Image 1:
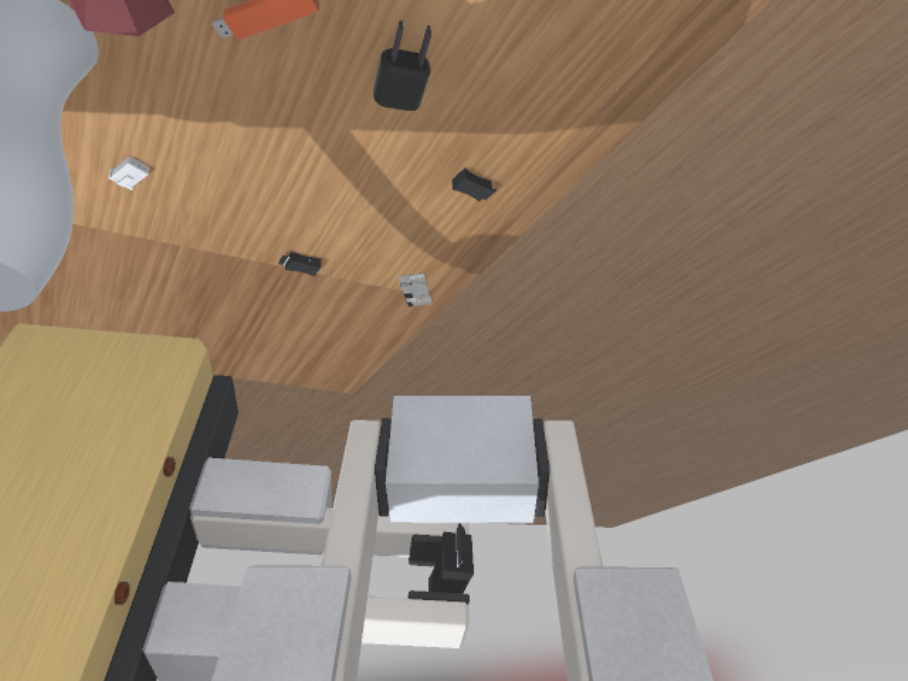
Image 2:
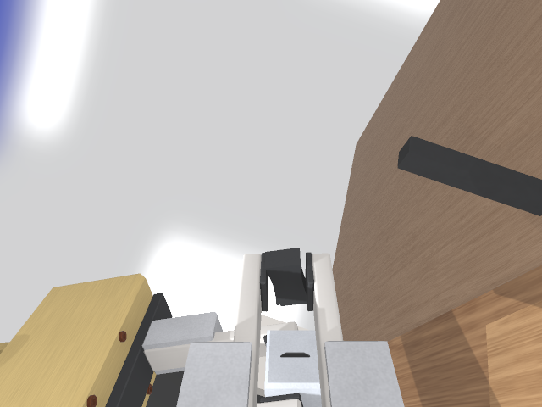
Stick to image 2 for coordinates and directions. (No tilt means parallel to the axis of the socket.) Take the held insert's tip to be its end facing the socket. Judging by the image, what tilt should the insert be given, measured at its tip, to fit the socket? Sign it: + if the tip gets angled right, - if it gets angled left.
-9°
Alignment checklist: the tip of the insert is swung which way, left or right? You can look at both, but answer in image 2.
right
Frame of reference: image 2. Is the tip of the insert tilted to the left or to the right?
The tip is tilted to the right.
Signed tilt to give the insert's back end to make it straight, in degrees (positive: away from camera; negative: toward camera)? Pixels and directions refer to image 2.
+13°
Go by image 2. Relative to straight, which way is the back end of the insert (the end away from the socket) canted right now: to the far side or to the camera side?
Camera side
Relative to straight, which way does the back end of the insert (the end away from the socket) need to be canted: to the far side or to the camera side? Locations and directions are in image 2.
Far side
